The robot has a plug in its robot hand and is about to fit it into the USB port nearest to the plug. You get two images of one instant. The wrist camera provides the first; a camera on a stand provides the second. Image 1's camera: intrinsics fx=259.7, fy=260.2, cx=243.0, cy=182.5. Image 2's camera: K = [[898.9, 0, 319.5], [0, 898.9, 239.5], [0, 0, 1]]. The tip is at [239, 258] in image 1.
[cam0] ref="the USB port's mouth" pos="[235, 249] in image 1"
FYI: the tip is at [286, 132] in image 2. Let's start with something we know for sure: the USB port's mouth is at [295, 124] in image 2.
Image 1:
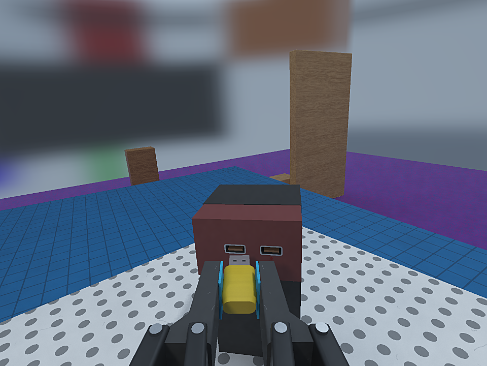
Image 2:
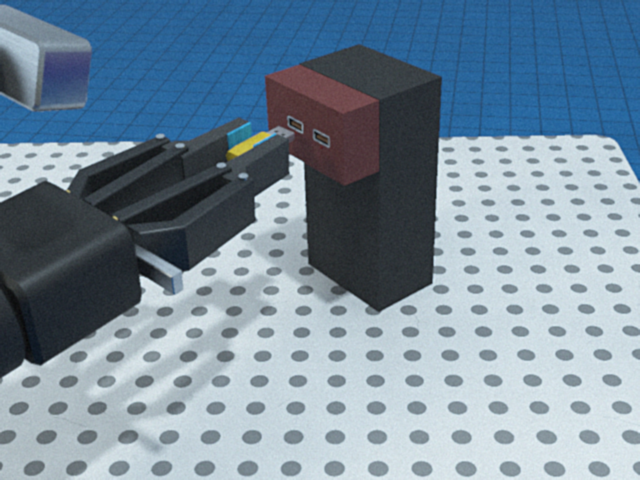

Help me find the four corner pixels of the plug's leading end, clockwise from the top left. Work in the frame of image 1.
[229, 255], [249, 255], [249, 261], [229, 261]
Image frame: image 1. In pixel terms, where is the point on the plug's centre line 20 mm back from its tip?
[239, 280]
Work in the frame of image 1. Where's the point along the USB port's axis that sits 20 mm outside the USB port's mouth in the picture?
[227, 267]
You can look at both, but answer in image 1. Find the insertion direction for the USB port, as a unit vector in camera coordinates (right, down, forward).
[0.18, -0.29, 0.94]
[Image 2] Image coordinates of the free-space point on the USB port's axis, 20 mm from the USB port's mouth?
[266, 135]
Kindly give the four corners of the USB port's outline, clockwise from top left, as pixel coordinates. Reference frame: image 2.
[288, 116], [302, 123], [302, 132], [288, 125]
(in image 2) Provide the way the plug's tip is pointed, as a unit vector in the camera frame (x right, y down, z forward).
[0.65, -0.45, 0.62]
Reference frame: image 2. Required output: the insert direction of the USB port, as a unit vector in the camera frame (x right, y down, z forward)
[0.78, -0.36, 0.51]
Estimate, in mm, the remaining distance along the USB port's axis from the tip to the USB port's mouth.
9.6 mm
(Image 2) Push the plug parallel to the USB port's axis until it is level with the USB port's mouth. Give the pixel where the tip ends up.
[300, 127]
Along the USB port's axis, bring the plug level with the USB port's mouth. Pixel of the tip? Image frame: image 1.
[242, 249]
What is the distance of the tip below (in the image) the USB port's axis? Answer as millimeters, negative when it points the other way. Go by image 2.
2.7
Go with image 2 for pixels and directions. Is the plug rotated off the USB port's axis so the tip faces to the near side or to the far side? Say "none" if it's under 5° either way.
Far side
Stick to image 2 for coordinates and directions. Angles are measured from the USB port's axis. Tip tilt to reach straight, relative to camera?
9° toward the camera.
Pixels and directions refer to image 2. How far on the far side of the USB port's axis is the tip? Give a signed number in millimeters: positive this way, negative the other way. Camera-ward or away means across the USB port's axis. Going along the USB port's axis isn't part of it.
-3.9
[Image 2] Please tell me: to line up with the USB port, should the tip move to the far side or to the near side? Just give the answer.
Far side
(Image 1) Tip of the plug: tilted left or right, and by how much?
Left by 11°
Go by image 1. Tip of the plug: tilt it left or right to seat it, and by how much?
Right by 11°
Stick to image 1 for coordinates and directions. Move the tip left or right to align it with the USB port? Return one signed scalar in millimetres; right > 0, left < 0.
-4.6
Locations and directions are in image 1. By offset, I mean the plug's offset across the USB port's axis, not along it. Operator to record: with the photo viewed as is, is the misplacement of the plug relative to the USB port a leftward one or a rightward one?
Rightward
